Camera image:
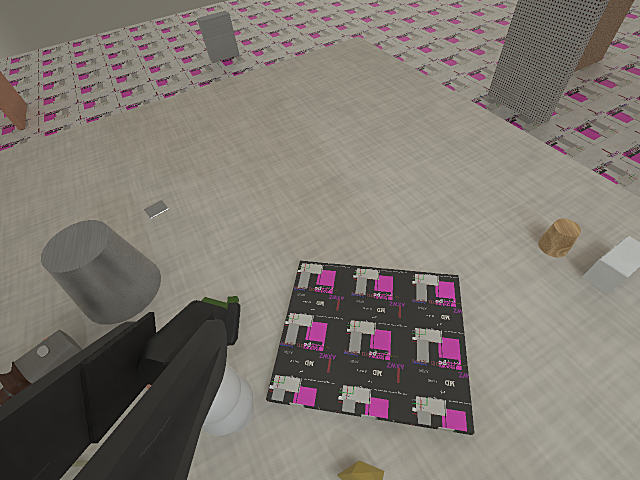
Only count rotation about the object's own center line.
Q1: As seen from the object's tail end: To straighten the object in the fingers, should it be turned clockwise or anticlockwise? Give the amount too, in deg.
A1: anticlockwise, 17.4°
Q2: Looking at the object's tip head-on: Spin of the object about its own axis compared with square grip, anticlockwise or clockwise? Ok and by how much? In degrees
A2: anticlockwise, 17.4°
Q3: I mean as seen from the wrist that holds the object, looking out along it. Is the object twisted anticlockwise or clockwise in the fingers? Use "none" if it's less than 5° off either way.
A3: clockwise
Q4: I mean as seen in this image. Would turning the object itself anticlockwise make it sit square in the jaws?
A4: yes
